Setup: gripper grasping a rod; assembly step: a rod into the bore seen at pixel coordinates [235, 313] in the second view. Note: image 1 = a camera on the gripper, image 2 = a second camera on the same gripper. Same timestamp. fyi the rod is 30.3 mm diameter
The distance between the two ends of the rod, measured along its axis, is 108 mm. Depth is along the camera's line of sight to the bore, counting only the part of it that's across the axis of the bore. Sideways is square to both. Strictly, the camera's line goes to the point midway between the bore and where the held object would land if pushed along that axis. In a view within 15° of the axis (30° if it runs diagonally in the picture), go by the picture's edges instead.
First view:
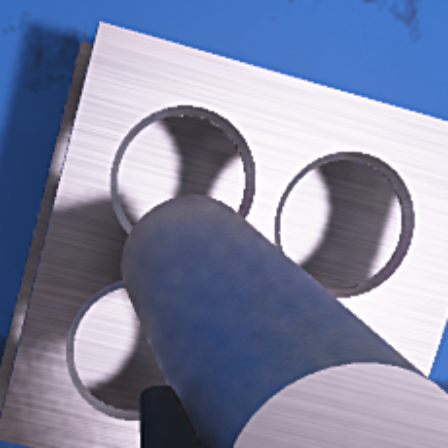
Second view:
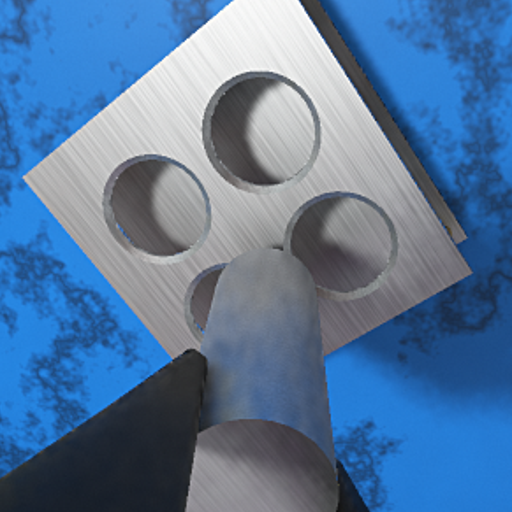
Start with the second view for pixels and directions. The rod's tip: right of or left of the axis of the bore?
Right
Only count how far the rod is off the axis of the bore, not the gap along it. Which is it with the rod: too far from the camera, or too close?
Too close to the camera, 16.3 mm.
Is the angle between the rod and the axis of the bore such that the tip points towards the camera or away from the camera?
Away
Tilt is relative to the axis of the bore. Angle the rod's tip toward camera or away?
toward
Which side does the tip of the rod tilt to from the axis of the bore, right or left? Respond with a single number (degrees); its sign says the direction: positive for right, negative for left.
-6
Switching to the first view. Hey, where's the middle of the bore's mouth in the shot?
(183, 182)
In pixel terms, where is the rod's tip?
(189, 263)
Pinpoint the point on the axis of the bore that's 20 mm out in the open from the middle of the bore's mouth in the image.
(205, 182)
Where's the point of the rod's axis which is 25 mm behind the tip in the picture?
(211, 293)
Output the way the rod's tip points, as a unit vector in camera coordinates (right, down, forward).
[-0.04, -0.36, 0.93]
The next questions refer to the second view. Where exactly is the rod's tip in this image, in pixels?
(265, 297)
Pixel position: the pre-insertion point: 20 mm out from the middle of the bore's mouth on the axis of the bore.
(222, 340)
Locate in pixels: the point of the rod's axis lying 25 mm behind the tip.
(263, 327)
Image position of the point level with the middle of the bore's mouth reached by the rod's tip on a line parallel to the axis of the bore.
(273, 279)
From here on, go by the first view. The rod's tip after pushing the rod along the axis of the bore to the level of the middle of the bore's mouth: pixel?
(174, 258)
